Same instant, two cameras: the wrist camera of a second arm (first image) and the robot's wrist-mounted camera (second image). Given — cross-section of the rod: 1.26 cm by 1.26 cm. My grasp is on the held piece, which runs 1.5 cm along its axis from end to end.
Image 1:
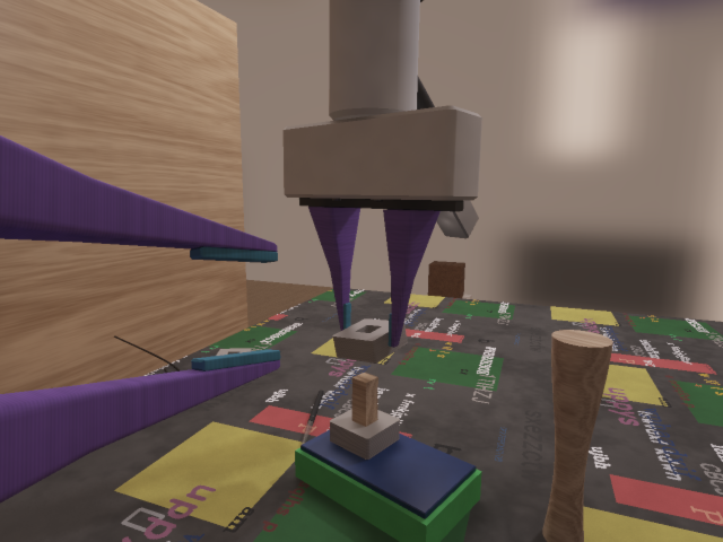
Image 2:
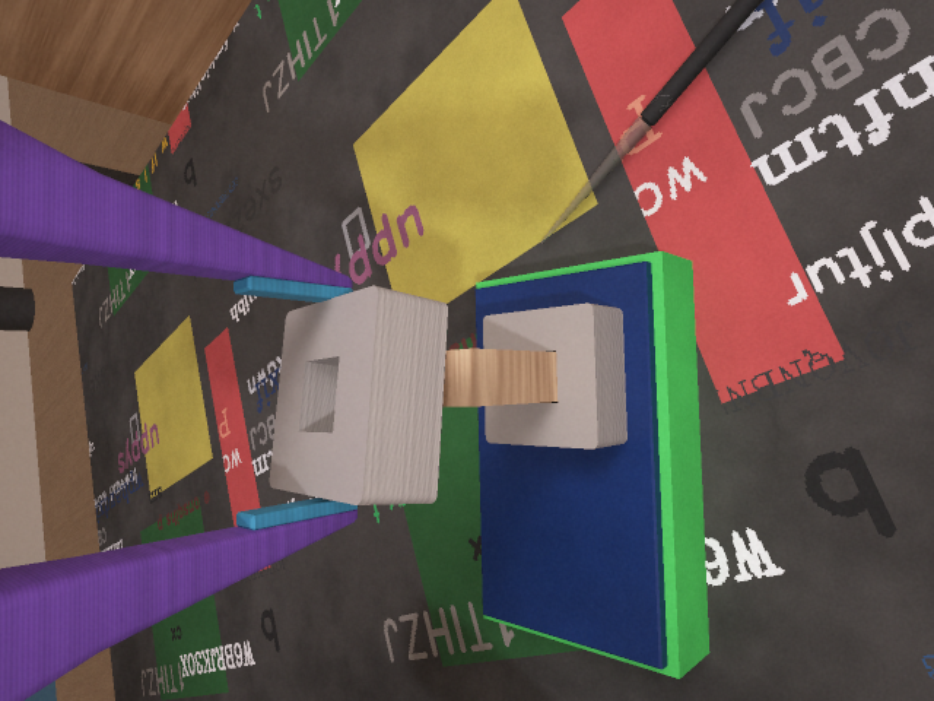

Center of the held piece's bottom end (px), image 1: (372, 350)
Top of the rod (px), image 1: (365, 377)
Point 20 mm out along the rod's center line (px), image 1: (365, 349)
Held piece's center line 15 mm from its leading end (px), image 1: (368, 329)
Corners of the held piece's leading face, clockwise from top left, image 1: (335, 357), (368, 338), (408, 343), (376, 364)
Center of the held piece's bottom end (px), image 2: (388, 402)
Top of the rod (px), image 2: (452, 378)
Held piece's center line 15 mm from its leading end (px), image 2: (318, 395)
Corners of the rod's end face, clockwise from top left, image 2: (432, 351), (473, 348), (474, 406), (433, 406)
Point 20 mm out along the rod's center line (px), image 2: (383, 378)
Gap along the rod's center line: 2.0 cm
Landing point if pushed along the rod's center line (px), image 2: (458, 399)
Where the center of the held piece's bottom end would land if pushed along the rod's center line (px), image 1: (372, 378)
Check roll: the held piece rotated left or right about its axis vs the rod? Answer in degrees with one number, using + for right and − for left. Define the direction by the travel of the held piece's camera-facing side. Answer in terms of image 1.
+1
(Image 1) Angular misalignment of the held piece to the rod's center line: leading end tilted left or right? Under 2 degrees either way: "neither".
Right
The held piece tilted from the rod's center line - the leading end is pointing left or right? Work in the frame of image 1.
Right
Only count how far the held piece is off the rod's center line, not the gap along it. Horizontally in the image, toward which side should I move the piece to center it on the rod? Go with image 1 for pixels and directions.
The left.
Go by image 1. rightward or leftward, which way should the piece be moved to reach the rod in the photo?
leftward
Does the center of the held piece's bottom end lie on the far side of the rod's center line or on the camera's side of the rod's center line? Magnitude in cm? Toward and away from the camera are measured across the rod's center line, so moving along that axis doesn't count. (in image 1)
Camera's side, 0.2 cm
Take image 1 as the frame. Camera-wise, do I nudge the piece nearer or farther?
farther
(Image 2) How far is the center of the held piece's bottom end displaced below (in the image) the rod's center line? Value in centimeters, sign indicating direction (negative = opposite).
+0.5
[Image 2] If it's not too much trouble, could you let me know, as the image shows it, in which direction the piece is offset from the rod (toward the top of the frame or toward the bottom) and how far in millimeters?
Toward the bottom of the frame, 5 mm
